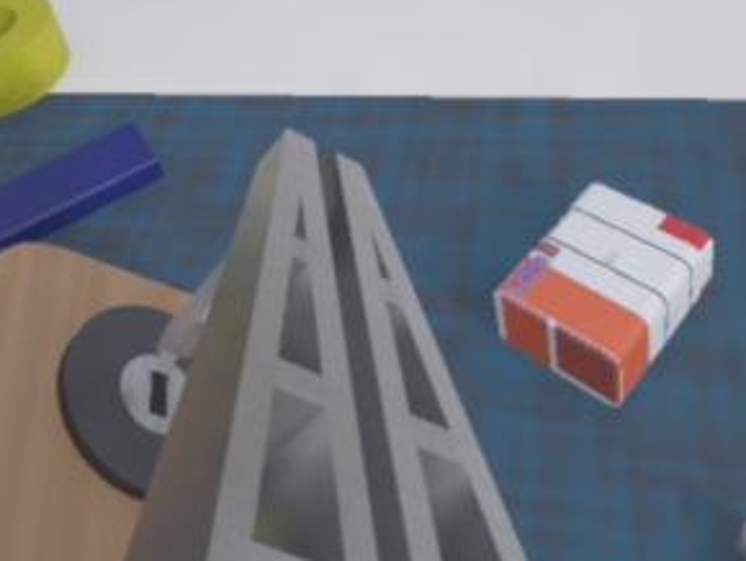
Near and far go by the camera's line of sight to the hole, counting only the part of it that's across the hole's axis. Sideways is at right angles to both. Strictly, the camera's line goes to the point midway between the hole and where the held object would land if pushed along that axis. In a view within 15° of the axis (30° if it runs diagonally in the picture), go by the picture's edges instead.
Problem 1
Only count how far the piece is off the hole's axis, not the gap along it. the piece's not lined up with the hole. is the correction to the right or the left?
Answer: to the right
